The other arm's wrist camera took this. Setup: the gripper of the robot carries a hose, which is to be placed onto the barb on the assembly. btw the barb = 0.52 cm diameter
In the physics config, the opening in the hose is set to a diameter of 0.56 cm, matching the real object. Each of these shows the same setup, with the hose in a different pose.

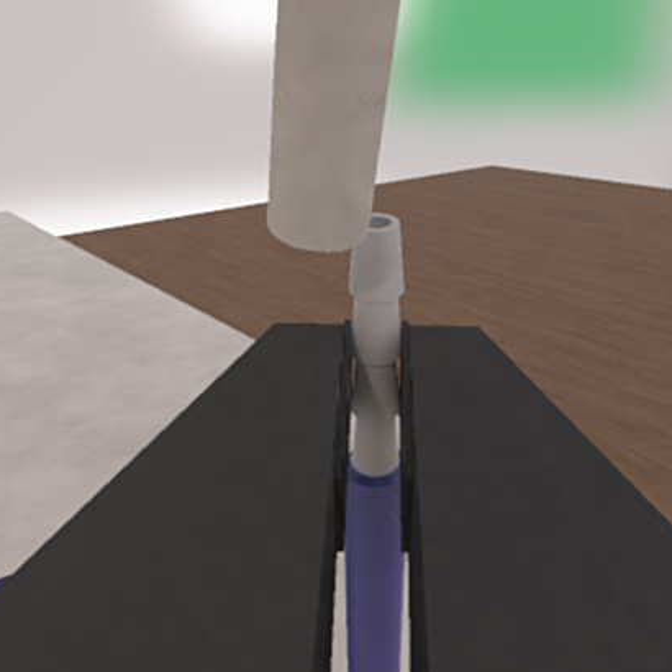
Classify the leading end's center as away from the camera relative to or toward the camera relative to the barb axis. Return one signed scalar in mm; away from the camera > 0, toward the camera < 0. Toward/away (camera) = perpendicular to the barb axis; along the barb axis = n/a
-6.1
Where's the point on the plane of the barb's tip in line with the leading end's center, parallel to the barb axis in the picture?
[318, 253]
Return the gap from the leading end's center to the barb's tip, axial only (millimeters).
2.2 mm

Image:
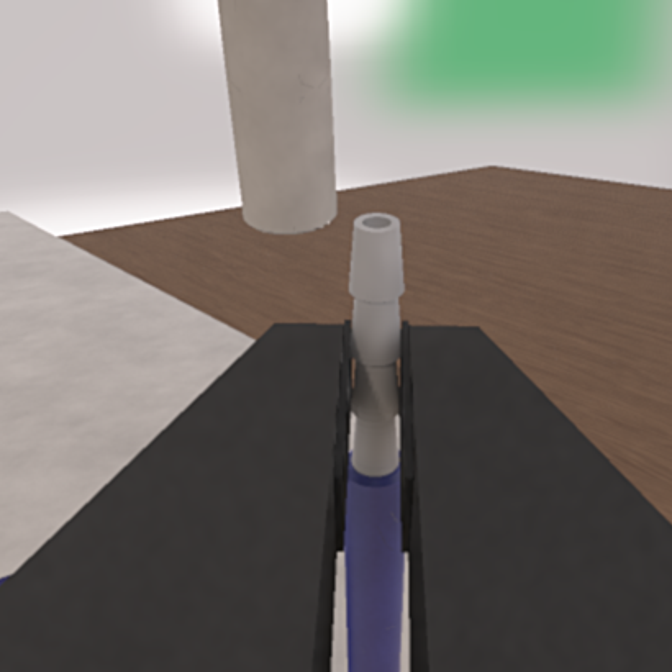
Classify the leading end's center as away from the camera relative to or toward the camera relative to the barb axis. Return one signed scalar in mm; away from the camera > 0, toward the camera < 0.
-0.5
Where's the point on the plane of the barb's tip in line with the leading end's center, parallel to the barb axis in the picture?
[291, 226]
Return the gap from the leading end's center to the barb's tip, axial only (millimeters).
1.0 mm

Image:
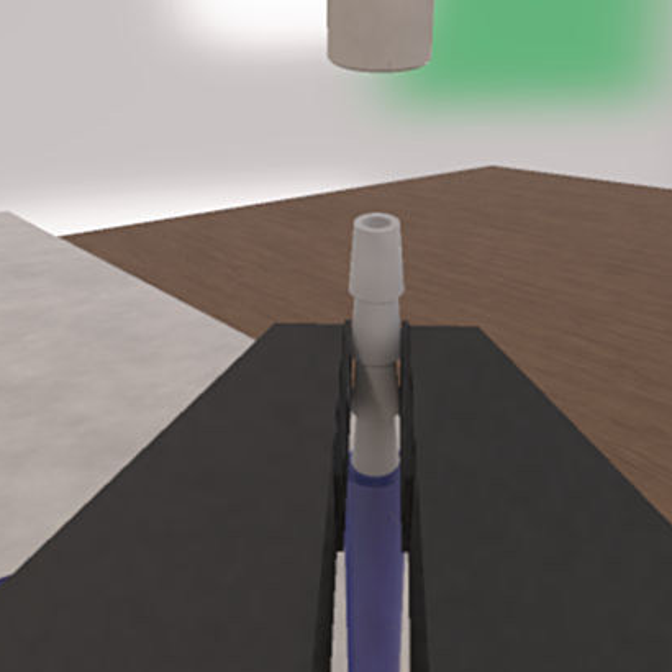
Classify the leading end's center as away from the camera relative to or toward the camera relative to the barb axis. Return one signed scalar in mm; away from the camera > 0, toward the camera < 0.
0.1
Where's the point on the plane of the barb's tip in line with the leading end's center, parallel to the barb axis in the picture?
[378, 221]
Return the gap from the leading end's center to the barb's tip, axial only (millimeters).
13.5 mm

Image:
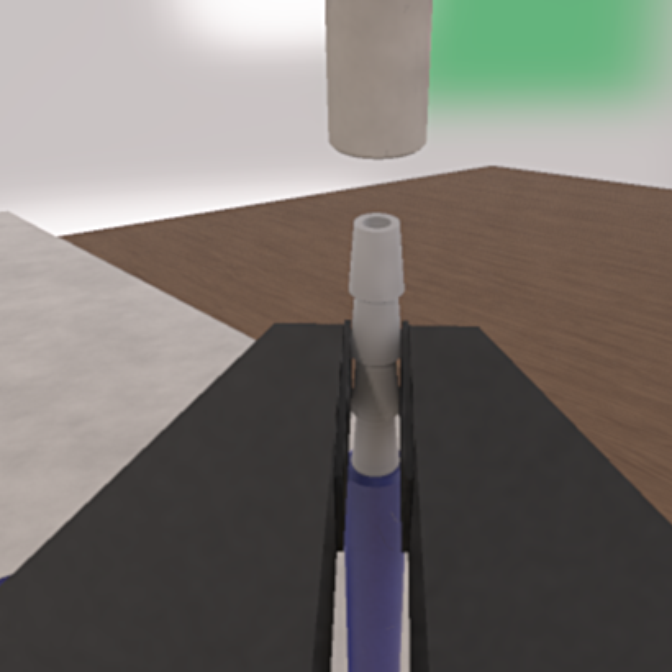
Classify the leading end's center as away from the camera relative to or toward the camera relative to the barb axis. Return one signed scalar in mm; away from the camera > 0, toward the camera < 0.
0.0
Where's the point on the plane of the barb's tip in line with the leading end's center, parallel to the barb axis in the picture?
[376, 222]
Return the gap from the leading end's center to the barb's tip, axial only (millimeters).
7.0 mm

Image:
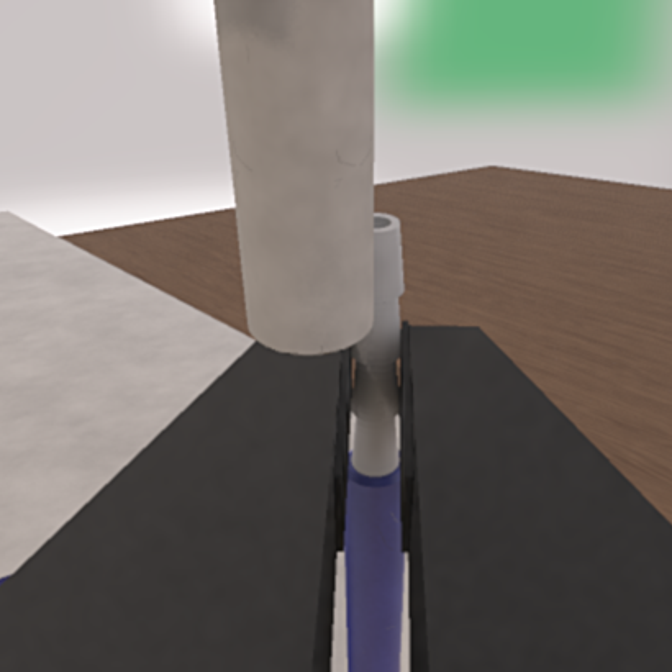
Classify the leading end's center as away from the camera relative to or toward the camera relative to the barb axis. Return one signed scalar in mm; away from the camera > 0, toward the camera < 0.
-21.2
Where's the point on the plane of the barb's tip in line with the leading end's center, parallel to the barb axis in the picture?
[312, 352]
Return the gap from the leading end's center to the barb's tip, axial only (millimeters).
2.2 mm

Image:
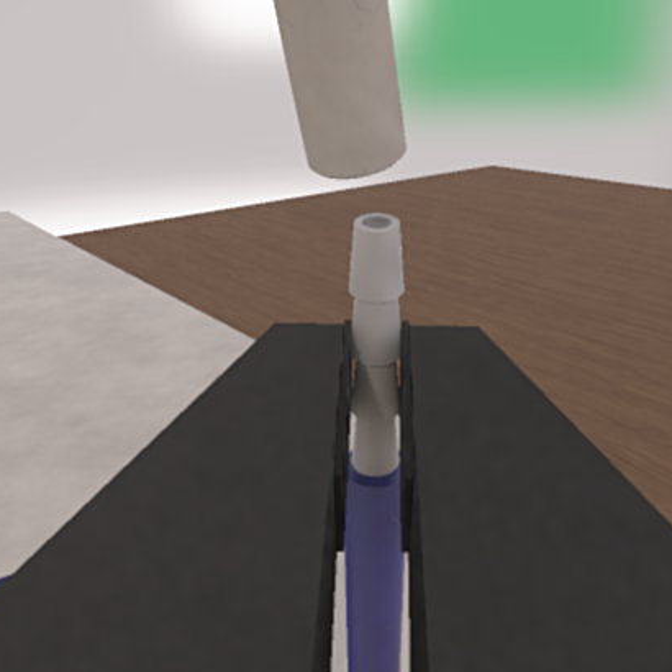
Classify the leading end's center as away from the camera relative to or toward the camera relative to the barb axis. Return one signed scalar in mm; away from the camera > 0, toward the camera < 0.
-2.2
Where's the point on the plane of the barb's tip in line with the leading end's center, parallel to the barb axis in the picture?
[358, 232]
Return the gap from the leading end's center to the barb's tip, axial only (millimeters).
6.6 mm

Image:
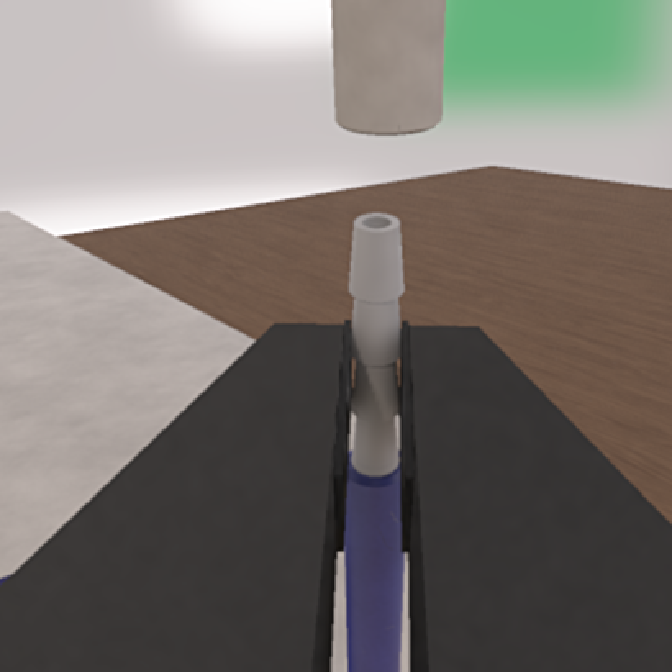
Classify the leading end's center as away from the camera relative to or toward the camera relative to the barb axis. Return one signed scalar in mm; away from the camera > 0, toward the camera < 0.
-4.3
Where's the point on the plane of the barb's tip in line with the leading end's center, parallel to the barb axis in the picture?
[386, 243]
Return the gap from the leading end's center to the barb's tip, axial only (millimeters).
10.0 mm

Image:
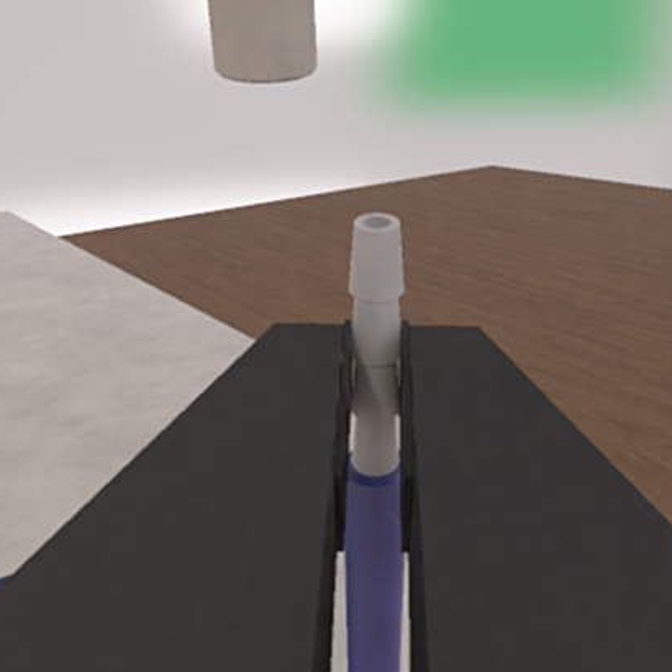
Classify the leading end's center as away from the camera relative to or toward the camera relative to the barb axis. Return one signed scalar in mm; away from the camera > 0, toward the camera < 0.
1.2
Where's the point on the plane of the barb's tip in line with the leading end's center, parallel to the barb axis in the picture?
[277, 219]
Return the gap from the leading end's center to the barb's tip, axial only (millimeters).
12.5 mm
